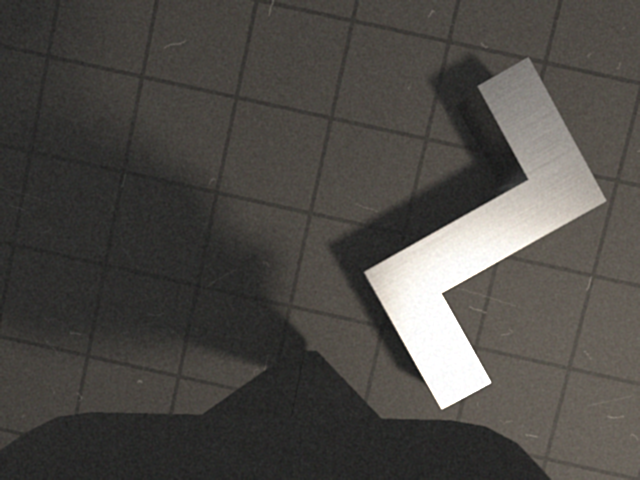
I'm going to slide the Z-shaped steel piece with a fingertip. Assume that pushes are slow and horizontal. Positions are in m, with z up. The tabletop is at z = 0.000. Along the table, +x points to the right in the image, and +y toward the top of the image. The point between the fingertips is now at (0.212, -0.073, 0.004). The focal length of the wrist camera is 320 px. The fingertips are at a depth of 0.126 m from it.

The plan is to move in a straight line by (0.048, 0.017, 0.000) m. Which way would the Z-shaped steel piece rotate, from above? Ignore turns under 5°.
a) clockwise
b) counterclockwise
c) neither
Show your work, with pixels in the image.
The push goes from (304, 366) to (427, 325).
In the image, it goes mostly right.
The center of mass is at (472, 236). Projected to the push's height, it's at (467, 235).
The push's line passes below the center of mass.
Pushing right, below the center of mass, turns it counterclockwise.
Answer: b
